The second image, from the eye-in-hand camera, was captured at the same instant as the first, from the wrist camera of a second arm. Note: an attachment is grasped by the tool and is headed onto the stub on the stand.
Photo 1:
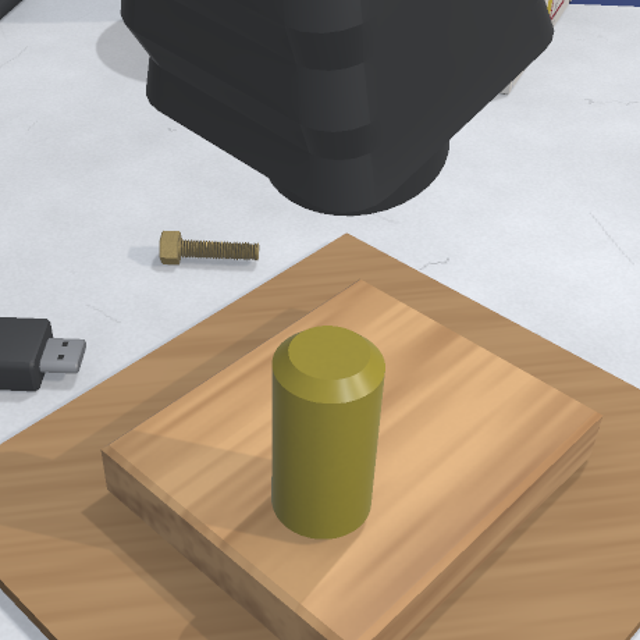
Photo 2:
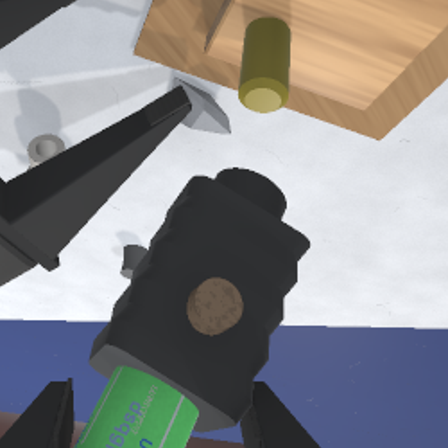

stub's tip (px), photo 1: (329, 351)
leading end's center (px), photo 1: (354, 147)
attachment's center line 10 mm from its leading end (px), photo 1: (347, 70)
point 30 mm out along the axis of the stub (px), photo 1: (340, 134)
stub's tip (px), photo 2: (262, 100)
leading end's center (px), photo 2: (250, 193)
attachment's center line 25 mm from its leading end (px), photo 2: (210, 276)
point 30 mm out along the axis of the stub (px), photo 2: (256, 190)
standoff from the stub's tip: 29.7 mm
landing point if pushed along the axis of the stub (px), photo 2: (257, 105)
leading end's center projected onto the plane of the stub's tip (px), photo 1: (340, 363)
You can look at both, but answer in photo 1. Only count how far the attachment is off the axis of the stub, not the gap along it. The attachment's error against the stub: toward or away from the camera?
Toward
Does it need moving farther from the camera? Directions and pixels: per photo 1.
Yes.
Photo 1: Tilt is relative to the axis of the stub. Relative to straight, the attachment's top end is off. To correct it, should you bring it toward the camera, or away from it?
away
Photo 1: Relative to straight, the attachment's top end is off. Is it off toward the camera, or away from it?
toward
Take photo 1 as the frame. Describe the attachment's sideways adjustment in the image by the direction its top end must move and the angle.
Right, 7°
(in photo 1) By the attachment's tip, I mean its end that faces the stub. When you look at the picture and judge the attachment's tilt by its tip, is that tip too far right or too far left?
The tip is too far right.
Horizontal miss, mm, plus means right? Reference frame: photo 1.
1.5 mm
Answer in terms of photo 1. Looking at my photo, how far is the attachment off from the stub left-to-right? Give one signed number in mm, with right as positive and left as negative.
+1.5 mm
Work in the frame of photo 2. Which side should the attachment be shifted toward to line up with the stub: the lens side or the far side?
the lens side
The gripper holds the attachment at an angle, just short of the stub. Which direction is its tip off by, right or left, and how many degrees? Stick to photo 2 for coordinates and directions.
Right, 17 degrees
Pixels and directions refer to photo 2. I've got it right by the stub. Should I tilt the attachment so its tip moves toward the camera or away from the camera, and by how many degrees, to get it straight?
Tip toward the camera, 2°
